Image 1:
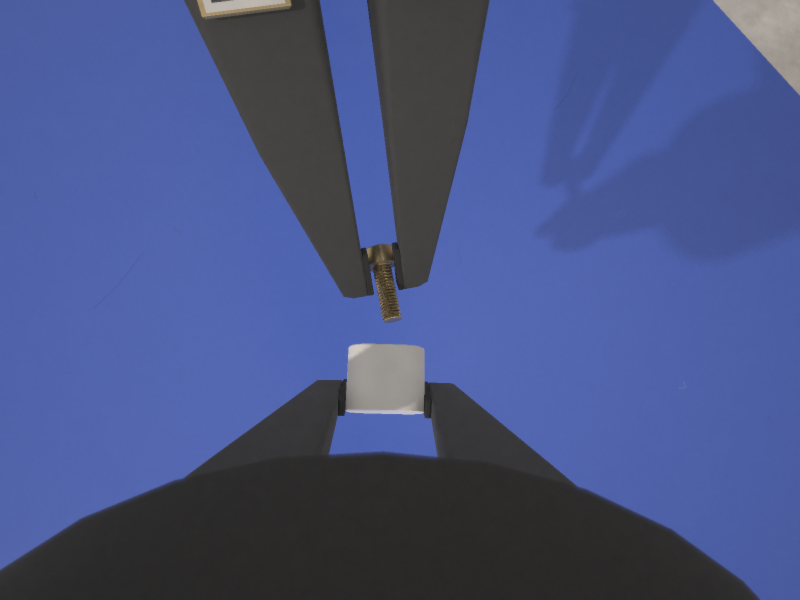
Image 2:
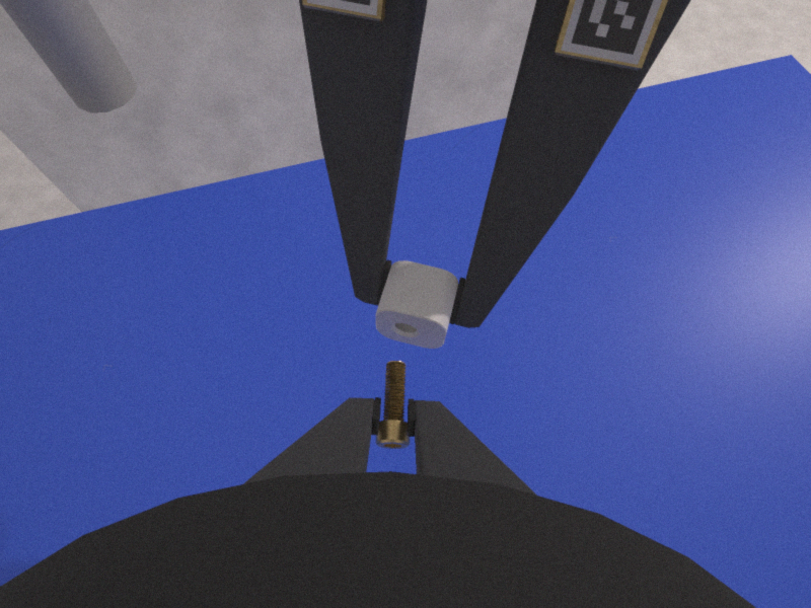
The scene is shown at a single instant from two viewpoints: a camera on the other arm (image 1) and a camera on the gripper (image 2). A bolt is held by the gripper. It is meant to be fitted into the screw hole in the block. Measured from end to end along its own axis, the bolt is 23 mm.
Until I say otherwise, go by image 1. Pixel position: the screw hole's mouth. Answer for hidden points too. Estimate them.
(391, 351)
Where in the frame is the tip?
(392, 320)
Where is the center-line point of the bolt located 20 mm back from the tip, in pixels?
(380, 258)
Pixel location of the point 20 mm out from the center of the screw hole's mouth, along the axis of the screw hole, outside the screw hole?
(393, 284)
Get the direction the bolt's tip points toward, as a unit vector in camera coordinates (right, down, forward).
[0.20, 0.94, -0.27]
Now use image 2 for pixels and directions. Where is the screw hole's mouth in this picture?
(404, 330)
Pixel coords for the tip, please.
(396, 364)
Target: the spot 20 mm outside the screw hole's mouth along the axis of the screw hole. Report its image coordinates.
(386, 393)
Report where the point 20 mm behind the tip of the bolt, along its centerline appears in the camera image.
(393, 433)
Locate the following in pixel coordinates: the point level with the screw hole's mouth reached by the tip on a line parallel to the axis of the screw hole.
(404, 334)
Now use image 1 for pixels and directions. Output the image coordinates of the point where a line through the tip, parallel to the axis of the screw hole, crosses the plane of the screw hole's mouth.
(391, 352)
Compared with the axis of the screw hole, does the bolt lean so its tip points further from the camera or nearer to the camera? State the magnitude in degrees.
0°
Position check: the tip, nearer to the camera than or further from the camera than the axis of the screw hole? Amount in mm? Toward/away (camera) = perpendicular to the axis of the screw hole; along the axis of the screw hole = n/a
Further, 3.0 mm
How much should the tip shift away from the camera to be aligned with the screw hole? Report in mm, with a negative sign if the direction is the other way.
-3.0
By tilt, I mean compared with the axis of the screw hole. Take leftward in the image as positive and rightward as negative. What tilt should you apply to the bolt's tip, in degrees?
13°
